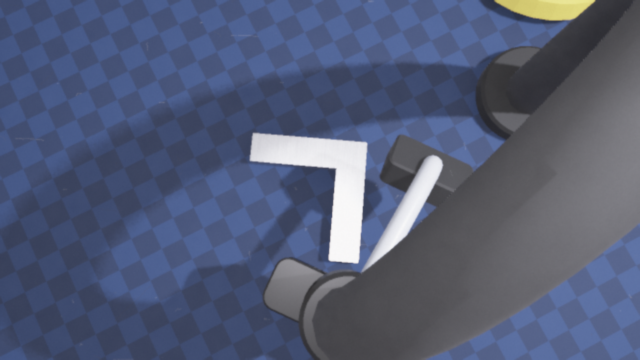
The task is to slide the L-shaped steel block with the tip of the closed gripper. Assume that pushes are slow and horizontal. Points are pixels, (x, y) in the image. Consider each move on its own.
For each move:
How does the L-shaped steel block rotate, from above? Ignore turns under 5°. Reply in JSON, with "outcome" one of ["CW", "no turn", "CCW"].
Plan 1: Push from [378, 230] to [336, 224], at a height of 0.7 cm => {"outcome": "CW"}
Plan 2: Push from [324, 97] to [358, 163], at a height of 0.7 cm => {"outcome": "CW"}
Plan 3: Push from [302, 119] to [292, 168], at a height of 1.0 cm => {"outcome": "CCW"}
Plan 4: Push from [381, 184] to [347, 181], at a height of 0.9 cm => {"outcome": "no turn"}
